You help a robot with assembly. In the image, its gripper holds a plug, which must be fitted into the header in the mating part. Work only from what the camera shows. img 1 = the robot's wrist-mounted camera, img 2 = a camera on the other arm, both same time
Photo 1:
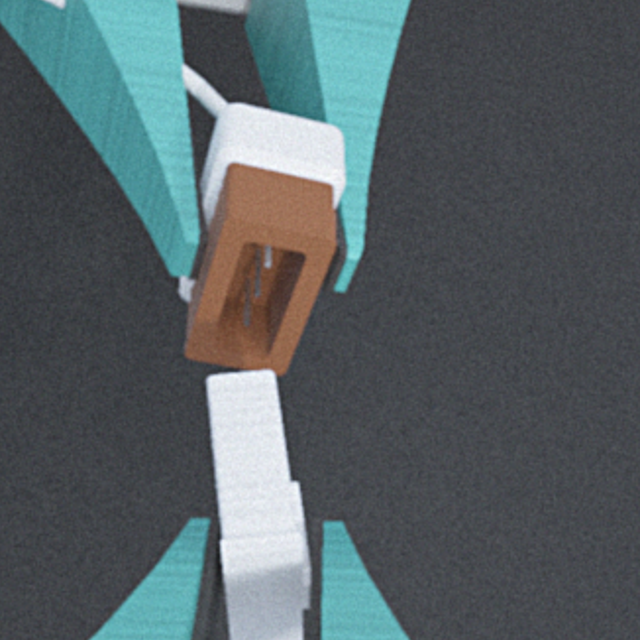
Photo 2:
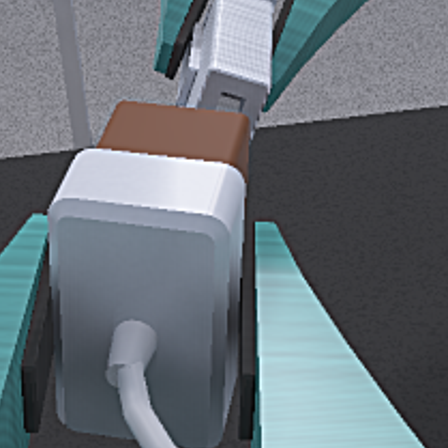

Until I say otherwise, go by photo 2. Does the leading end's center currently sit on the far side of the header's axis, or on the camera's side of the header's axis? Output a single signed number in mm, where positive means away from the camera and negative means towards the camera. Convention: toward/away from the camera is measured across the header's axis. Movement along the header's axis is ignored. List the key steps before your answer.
Photo 2: leading end at (216, 143), header at (180, 210)
Photo 1: leading end at (243, 423), header at (256, 302)
Let g be the gap along the axis, d the offset away from photo 2's camera, and s the offset to the right in photo 2
s ≈ 1.5 mm
In photo 2 it looks 9.9 mm out along the axis: 0.58 g - 0.81 d + 0.01 s = 9.9
In photo 1 it looks 15.9 mm out along the axis: 0.7 g + 0.71 d + 0.02 s = 15.9
Solving: g = 20.3 mm, d = 2.3 mm
Final answer: 2.3
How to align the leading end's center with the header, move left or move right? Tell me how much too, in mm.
left, 1.5 mm
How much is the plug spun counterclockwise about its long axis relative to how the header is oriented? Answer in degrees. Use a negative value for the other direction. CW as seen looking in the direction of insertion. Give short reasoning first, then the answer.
Across its leading end, its midline runs from (185, 134) to (246, 152)
Matched to the header, that would run from (184, 141) to (248, 144)
So it's rolled about 16° counterclockwise
Final answer: 16
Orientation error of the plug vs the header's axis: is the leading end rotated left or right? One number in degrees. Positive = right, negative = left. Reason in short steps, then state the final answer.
Leading end at (216, 143)
20 mm back along its center line: (223, 72)
If it were straight, that would be at (239, 73)
The difference has a component of 16.2 px left
At about 6.86 px/mm, that's 16.2 / 6.86 = 2.4 mm
Its tail end leans asin(2.4 / 20) = 7° that way, so its leading end points right
Final answer: 7
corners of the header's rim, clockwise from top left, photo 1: (244, 240), (308, 253), (268, 358), (209, 347)
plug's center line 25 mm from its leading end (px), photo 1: (263, 586)
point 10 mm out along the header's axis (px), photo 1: (255, 354)
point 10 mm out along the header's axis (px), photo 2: (196, 165)
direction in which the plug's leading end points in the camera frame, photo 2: [-0.06, 0.52, -0.85]
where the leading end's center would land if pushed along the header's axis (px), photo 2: (187, 229)
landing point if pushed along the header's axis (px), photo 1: (246, 314)
